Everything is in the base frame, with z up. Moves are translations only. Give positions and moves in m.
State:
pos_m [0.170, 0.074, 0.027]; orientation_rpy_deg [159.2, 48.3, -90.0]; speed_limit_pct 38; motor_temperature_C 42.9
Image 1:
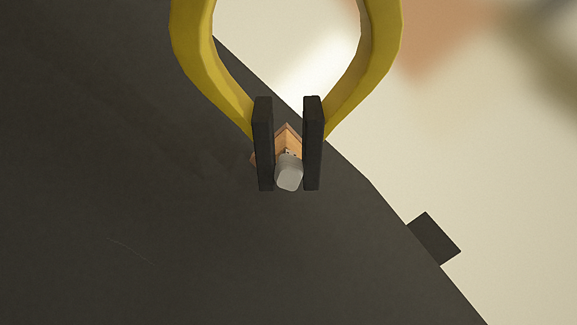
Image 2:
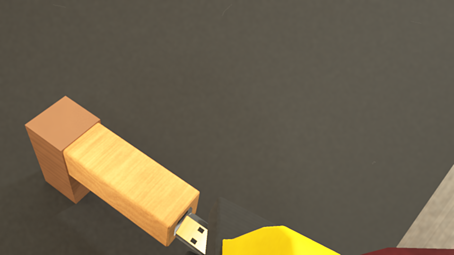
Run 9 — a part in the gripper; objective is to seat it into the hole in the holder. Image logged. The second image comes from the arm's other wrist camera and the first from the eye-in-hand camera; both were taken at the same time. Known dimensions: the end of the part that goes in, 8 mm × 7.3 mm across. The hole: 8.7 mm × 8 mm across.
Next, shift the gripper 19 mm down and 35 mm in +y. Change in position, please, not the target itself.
[0.000, 0.035, -0.019]
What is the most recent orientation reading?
[159.2, 48.3, -90.0]
